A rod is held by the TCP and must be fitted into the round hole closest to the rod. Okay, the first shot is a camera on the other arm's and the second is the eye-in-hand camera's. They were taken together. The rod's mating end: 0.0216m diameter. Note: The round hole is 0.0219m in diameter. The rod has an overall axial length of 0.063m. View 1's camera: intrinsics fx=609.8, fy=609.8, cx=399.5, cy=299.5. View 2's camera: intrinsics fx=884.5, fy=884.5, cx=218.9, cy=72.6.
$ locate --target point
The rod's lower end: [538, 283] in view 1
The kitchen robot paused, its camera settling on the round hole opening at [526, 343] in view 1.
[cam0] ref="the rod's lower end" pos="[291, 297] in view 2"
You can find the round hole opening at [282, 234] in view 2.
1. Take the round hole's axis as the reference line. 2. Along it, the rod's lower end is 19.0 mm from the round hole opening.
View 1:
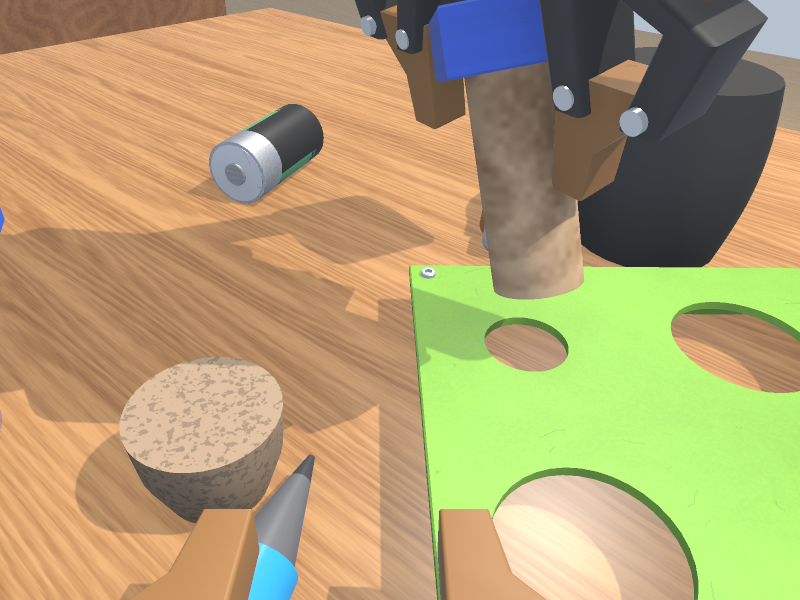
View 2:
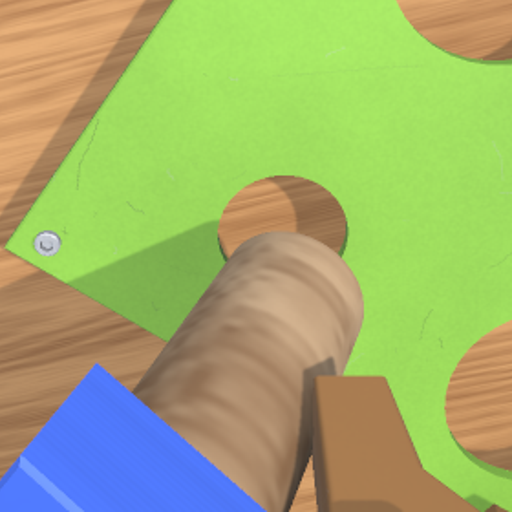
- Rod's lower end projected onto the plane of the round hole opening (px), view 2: [282, 234]
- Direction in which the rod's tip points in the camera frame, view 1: [0.18, 0.93, 0.32]
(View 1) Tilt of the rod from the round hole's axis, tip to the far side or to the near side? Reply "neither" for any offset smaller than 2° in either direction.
Near side
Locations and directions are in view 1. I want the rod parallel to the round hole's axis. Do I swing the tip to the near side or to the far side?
Far side
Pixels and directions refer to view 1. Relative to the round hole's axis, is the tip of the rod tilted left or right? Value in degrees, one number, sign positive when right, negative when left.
16
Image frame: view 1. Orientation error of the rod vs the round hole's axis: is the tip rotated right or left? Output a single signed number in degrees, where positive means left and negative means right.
-16
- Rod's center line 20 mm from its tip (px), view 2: [247, 378]
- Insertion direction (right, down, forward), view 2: [0.00, -0.31, 0.95]
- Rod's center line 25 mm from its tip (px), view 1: [526, 181]
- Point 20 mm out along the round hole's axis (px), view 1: [538, 279]
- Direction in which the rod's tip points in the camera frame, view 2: [0.36, -0.29, 0.89]
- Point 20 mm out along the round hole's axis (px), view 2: [292, 301]
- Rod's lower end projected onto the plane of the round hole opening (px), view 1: [526, 343]
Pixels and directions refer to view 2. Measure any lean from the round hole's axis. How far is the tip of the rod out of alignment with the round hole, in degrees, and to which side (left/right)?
21 degrees, right
